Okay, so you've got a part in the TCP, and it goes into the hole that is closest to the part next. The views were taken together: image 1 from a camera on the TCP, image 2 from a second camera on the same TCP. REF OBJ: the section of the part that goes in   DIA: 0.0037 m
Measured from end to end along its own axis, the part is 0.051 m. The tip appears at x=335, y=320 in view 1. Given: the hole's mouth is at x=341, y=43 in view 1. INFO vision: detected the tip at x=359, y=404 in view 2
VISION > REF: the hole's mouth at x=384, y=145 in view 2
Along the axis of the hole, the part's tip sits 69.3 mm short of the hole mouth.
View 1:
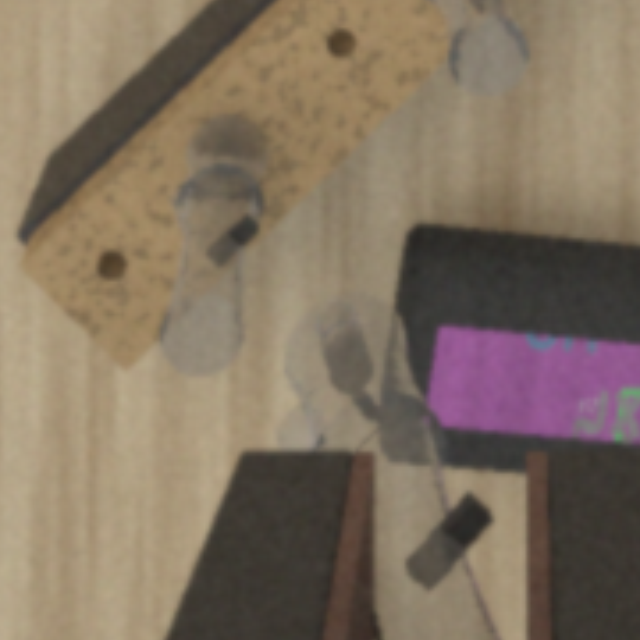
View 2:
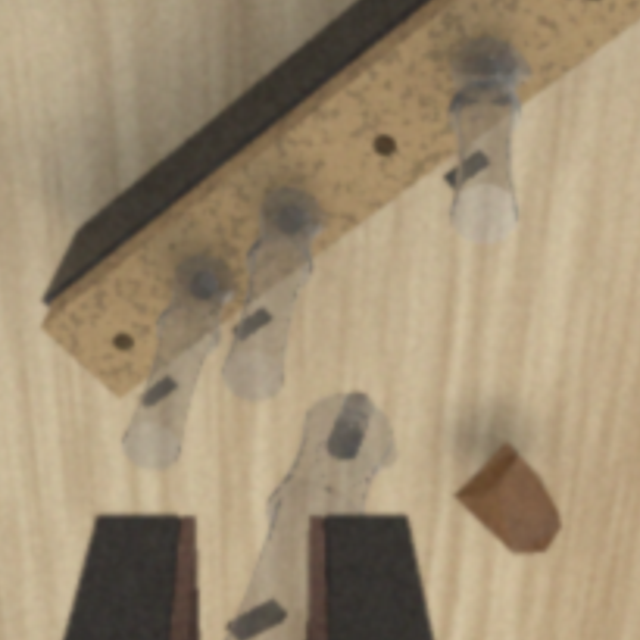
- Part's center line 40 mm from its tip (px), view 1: x=433, y=630
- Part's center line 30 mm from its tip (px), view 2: x=291, y=576
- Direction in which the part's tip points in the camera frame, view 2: [0.25, -0.51, 0.82]
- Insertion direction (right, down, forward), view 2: [0.10, -0.53, 0.84]
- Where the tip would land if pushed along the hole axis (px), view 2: x=393, y=141
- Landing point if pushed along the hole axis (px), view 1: x=331, y=49

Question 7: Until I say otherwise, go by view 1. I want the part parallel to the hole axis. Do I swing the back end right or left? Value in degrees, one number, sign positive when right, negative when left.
-9

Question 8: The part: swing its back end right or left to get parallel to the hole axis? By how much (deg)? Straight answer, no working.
Left, 9°

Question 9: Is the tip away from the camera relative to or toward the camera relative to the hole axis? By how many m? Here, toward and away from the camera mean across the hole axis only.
Away, 0.0007 m

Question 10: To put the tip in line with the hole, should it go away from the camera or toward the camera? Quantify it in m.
Toward, 0.0007 m

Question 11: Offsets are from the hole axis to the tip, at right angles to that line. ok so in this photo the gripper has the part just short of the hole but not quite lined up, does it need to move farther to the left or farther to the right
farther to the right

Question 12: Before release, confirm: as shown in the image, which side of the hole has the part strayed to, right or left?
Left

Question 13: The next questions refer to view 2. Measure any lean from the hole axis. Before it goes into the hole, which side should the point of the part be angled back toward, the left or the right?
It should be angled back toward the left.

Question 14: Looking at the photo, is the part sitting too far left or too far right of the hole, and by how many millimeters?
Too far right, 1.3 mm

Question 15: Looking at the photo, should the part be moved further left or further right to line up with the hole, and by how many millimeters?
Further left, 1.3 mm
